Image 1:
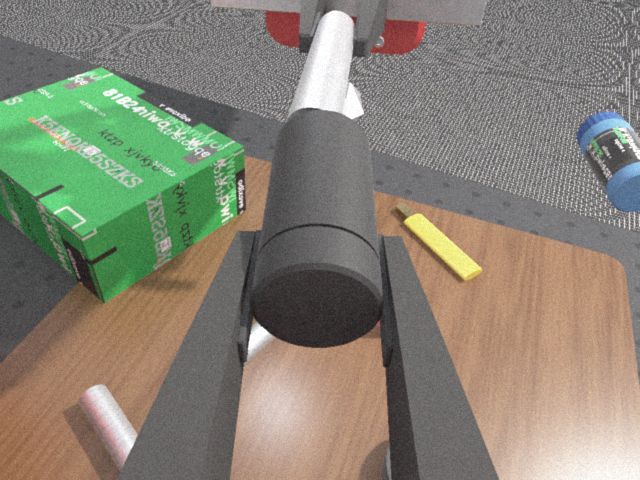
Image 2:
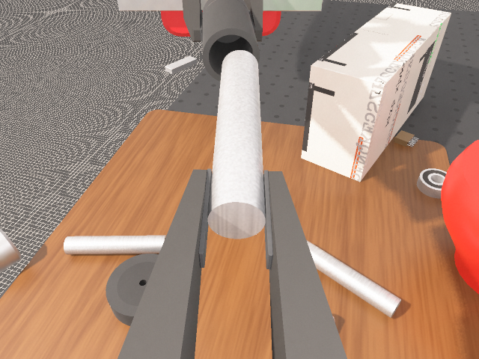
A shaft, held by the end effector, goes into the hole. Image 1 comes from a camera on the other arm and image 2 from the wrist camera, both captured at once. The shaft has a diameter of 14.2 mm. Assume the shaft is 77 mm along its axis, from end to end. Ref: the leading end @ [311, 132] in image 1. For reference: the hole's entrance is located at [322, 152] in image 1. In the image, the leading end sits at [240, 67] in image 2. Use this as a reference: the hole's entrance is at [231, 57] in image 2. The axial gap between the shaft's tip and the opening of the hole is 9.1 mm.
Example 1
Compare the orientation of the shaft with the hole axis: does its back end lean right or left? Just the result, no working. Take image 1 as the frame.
right
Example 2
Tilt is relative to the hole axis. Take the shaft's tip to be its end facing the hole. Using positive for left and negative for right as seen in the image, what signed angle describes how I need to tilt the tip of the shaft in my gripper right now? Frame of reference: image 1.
-5°
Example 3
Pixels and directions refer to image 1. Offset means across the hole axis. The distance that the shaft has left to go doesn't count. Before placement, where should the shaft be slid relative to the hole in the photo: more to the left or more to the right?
It should be slid more to the right.
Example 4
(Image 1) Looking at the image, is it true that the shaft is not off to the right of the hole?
Yes
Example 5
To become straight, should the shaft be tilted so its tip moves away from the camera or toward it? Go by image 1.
It should be tilted so its tip moves away from the camera.
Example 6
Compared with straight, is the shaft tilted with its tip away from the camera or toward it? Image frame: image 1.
It's tilted with its tip toward the camera.
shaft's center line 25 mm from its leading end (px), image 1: [321, 91]
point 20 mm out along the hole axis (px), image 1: [323, 110]
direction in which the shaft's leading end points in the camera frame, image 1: [-0.11, 0.65, -0.76]
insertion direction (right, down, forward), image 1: [-0.02, 0.69, -0.72]
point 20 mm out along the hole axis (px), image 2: [234, 80]
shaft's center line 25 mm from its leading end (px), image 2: [239, 103]
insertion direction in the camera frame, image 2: [-0.07, -0.66, 0.75]
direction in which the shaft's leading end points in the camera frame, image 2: [0.01, -0.70, 0.72]
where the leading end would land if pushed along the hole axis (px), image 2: [238, 57]
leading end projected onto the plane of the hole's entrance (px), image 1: [310, 152]
